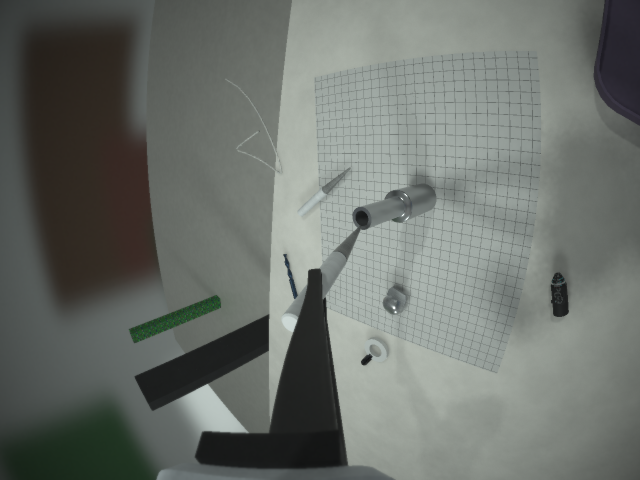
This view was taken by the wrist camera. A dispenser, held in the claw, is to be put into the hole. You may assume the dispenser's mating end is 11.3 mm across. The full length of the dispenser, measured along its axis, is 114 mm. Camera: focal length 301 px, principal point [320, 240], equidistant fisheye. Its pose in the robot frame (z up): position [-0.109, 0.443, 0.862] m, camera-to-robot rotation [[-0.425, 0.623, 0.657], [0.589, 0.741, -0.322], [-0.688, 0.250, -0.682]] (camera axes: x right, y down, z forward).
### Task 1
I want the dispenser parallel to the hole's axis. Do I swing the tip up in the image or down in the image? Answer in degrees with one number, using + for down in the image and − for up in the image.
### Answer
15
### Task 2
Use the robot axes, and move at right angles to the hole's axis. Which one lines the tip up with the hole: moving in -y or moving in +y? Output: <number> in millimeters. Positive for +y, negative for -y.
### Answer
-3.6
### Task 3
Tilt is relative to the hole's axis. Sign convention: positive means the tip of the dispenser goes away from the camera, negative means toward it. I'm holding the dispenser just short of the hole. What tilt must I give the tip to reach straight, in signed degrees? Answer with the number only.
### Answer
-16
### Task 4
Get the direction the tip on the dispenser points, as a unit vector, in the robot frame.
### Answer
[0.11, -0.35, -0.93]
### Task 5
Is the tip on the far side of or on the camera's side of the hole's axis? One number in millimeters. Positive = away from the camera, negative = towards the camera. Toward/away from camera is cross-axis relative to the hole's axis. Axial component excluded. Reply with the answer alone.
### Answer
3.4
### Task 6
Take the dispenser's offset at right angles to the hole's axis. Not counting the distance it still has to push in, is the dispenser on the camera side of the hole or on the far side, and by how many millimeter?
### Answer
On the far side, 3.4 mm.
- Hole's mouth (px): [361, 218]
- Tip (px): [360, 226]
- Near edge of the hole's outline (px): [367, 216]
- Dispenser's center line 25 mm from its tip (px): [350, 240]
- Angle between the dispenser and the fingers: 23°
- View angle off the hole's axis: 38°
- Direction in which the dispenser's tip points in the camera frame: [0.38, -0.42, 0.82]
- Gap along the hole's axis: 0.9 mm
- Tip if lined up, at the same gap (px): [361, 218]
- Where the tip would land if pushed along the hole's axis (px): [361, 226]
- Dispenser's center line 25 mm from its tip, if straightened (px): [339, 234]
